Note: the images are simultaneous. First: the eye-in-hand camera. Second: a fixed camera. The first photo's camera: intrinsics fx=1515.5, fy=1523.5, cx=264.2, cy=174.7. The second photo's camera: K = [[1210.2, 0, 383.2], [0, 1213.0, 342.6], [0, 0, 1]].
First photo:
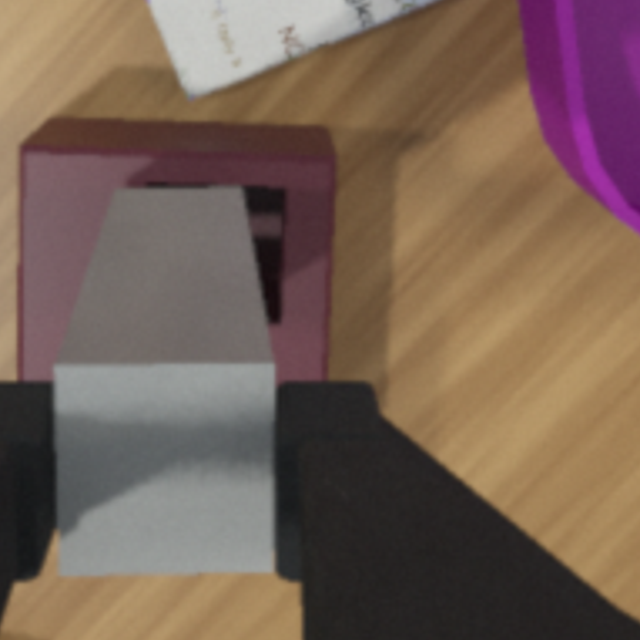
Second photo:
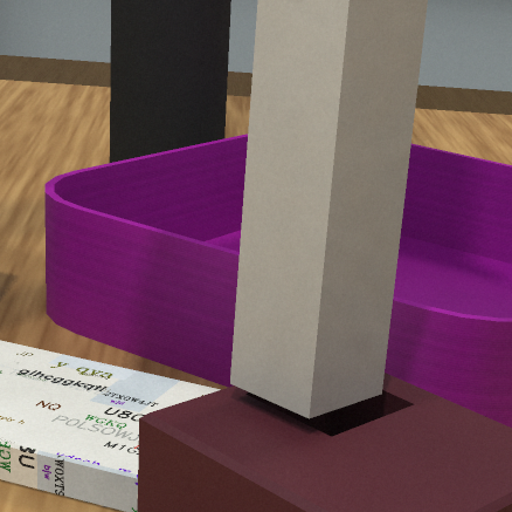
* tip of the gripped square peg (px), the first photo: (179, 250)
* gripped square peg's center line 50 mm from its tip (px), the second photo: (332, 114)
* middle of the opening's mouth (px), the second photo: (330, 399)
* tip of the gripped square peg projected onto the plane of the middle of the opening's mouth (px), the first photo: (180, 246)
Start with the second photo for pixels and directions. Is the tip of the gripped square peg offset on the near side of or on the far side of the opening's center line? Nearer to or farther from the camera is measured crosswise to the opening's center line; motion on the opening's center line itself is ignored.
near side
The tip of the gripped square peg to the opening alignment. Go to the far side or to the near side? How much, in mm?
far side, 3.2 mm
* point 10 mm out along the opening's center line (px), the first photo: (211, 268)
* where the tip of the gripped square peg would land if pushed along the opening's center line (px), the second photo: (305, 404)
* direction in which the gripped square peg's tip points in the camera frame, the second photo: [-0.11, 0.94, 0.32]
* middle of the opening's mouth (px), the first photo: (214, 254)
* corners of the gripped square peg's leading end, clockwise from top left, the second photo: (229, 383), (304, 362), (381, 394), (309, 418)
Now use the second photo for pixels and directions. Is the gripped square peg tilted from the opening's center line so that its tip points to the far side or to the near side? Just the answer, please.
near side
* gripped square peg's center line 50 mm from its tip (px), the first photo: (174, 328)
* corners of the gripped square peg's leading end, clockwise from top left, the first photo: (115, 188), (241, 187), (241, 311), (117, 312)
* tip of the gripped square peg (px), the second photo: (306, 388)
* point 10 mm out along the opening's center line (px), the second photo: (334, 349)
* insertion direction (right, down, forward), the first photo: [0.00, -0.16, 0.99]
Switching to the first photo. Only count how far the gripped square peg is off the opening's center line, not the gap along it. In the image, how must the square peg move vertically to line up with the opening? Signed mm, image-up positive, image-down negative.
-1.3 mm
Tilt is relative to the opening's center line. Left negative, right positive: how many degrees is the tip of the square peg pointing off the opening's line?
-3°
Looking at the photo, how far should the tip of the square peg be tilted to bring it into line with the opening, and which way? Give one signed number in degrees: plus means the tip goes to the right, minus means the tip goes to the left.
3°
